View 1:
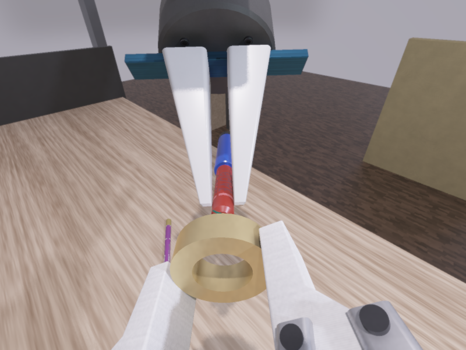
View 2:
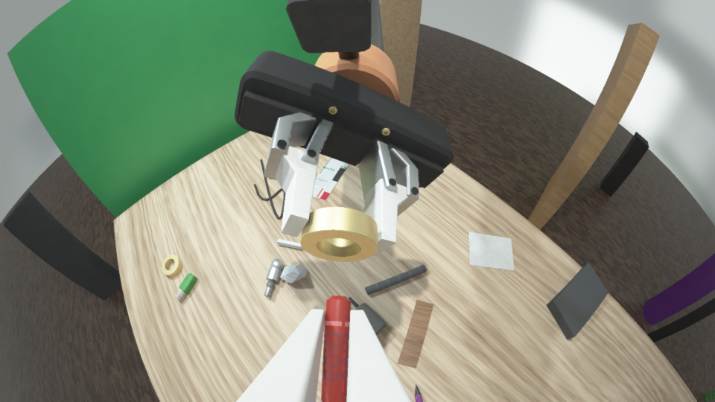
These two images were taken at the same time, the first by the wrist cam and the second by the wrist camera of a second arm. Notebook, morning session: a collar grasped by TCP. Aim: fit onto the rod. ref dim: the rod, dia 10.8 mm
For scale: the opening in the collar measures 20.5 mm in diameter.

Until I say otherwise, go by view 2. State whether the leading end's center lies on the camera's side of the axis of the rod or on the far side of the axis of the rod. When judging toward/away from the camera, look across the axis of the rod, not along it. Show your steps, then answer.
View 2: leading end at [338, 248], rod at [338, 296]
View 1: leading end at [223, 248], rod at [222, 217]
Let g be the gap along the axis, d the offset away from view 2's camera, and s the offset to the right in view 2
s ≈ -1.4 mm
In view 2 it looks 21.8 mm out along the axis: 0.99 g - 0.13 d = 21.8
In view 1 it looks 11.2 mm out along the axis: 0.61 g + 0.78 d + 0.13 s = 11.2
Solving: g = 21.7 mm, d = -2.4 mm
=> Camera's side

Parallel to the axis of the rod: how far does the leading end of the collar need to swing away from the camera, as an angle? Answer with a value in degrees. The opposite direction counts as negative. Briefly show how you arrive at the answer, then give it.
Leading end at [338, 248]
10 mm back along its center line: [340, 228]
If it were straight, that would be at [339, 227]
The difference has a component of 0.8 px away from the camera
At about 0.82 px/mm, that's 0.8 / 0.82 = 1.0 mm
Its back end leans asin(1.0 / 10) = 6° that way, so its leading end points towards the camera
=> 6
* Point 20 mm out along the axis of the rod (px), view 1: [220, 249]
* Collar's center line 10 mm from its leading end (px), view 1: [222, 271]
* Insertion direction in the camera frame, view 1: [-0.01, -0.46, 0.89]
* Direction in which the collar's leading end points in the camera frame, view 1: [0.00, -0.54, 0.84]
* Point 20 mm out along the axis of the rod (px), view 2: [341, 253]
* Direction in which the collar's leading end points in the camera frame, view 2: [-0.04, 0.83, -0.56]
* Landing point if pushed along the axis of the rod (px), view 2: [335, 295]
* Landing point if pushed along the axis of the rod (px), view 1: [225, 213]

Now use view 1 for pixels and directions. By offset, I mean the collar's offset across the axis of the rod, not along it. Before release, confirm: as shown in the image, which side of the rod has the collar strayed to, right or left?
Right

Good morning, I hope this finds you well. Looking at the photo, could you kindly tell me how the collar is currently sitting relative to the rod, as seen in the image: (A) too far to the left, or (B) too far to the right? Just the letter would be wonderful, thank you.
B
